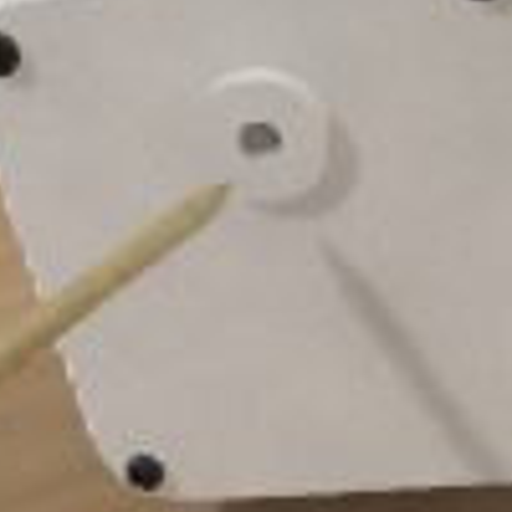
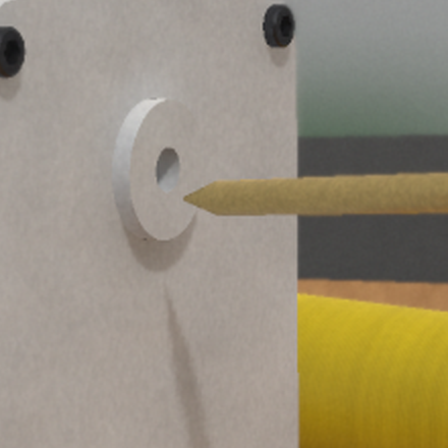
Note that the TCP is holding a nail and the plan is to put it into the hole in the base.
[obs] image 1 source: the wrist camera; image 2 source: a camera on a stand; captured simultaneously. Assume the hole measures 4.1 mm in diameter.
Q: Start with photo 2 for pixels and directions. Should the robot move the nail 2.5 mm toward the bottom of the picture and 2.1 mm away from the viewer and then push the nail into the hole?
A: No. That move goes the wrong way. Swing the nail's back end 4 degrees toward the bottom of the picture and 19 degrees away from the viewer, pivoting on its tip. Move the nail 2.5 mm toward the top of the picture and 2.1 mm away from the viewer. Then push it straight in.
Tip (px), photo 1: [232, 183]
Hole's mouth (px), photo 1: [260, 141]
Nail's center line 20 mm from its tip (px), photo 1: [105, 279]
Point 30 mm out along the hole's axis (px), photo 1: [177, 323]
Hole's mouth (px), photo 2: [167, 169]
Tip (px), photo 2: [185, 198]
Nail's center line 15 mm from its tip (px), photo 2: [301, 196]
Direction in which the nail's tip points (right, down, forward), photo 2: [-0.51, 0.09, 0.85]
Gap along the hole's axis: 3.3 mm
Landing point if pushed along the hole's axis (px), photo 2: [153, 196]
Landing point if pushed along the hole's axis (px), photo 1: [240, 165]
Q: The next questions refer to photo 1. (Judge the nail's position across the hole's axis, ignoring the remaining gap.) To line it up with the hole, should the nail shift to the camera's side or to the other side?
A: the camera's side
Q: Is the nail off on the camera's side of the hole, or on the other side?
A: the other side
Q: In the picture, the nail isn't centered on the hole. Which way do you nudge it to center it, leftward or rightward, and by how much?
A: Rightward, 0.7 mm
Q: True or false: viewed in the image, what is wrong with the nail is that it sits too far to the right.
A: False
